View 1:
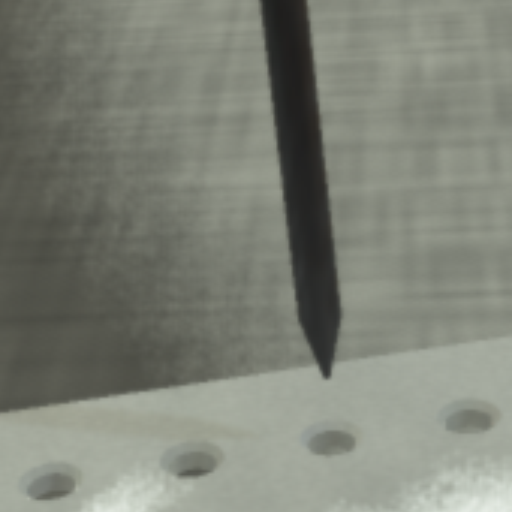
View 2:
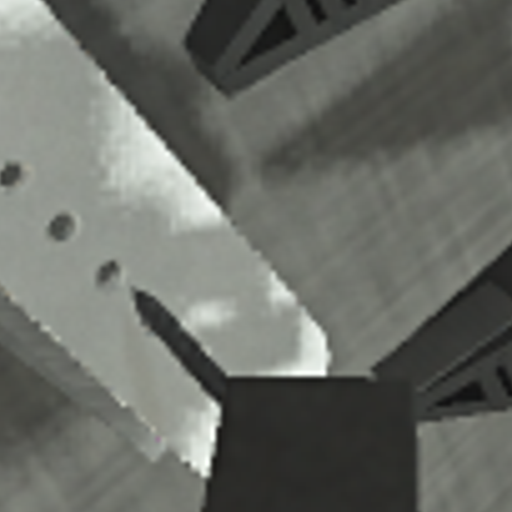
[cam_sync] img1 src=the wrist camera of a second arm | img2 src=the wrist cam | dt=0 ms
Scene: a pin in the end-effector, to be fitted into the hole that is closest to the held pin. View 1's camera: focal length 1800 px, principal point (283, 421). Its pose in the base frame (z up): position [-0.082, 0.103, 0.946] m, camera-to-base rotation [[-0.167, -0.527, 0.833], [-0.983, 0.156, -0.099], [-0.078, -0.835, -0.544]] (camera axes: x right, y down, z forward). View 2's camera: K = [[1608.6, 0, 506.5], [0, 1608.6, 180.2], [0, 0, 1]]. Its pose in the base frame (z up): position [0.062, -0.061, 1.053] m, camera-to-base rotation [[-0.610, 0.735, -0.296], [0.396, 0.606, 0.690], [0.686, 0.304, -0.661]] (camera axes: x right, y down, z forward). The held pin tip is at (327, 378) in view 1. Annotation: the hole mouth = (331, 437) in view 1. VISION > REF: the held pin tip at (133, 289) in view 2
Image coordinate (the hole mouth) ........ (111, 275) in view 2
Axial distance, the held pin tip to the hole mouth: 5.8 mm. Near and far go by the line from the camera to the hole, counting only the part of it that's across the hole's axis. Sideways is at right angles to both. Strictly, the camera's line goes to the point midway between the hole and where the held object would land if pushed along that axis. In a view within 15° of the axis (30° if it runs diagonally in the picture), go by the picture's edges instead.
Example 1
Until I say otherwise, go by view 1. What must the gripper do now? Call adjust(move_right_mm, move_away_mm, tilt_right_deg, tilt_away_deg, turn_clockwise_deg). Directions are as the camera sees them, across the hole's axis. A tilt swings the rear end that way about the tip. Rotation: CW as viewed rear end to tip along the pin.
adjust(0.0, 0.1, 2, -9, 0)
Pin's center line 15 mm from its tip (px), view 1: (306, 197)
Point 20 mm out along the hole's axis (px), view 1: (314, 217)
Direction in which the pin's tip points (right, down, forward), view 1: [0.12, 0.91, 0.40]
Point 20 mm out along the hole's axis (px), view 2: (188, 326)
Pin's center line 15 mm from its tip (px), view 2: (179, 342)
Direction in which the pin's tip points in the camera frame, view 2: [-0.58, -0.43, 0.69]
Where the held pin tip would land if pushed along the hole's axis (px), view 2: (111, 275)
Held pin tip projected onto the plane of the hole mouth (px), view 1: (331, 438)
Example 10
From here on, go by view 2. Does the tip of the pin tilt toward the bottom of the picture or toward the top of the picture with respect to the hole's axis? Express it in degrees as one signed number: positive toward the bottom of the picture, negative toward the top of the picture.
-9
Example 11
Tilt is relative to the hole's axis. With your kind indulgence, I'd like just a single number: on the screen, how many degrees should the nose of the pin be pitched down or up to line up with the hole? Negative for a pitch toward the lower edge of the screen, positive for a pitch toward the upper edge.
-9°
